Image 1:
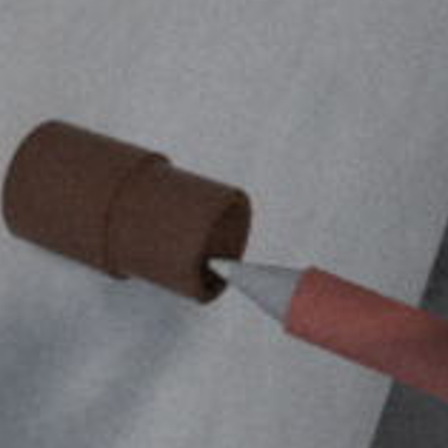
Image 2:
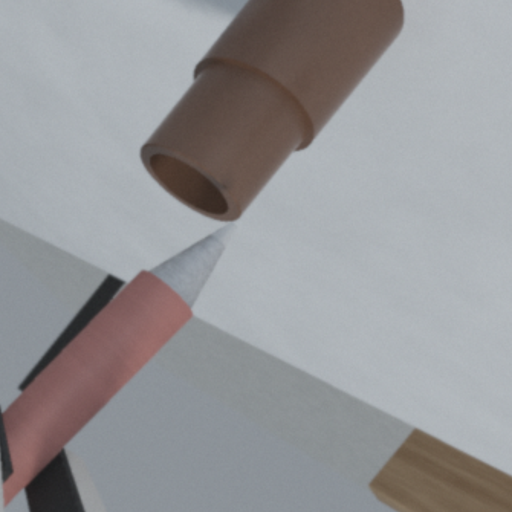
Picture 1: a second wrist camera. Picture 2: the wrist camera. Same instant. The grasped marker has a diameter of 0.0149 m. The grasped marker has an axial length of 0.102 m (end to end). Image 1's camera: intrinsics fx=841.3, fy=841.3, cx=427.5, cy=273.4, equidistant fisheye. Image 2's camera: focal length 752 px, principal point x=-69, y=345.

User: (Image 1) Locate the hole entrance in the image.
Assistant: x=224, y=247
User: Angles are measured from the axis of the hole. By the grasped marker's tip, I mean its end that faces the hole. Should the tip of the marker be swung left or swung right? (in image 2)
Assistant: It should be swung left.
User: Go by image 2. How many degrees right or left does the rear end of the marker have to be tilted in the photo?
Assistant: 5.4° right.
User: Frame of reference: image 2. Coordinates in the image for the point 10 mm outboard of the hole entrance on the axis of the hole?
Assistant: x=161, y=217
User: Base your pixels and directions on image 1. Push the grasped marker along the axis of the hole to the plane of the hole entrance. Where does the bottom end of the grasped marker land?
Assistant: x=183, y=252
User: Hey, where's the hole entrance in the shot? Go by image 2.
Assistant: x=187, y=184
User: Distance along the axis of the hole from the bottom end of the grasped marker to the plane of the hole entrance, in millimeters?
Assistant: 6.7 mm
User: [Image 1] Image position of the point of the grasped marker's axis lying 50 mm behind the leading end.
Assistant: x=433, y=354
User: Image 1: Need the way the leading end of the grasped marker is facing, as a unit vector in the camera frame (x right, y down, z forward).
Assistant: [-0.93, -0.37, 0.07]
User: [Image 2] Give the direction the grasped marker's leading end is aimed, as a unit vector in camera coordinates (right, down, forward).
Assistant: [0.69, -0.72, -0.06]
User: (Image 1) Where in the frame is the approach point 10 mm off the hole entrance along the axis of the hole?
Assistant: x=261, y=261
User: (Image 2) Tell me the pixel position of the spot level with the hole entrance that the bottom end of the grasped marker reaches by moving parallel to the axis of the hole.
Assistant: x=253, y=200
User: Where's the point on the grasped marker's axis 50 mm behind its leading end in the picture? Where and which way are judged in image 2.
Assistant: x=71, y=390
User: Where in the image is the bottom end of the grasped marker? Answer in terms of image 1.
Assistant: x=210, y=262
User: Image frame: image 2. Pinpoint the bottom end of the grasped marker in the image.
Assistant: x=233, y=224
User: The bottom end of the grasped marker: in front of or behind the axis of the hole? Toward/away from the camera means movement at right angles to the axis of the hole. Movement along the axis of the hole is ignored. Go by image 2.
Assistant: in front
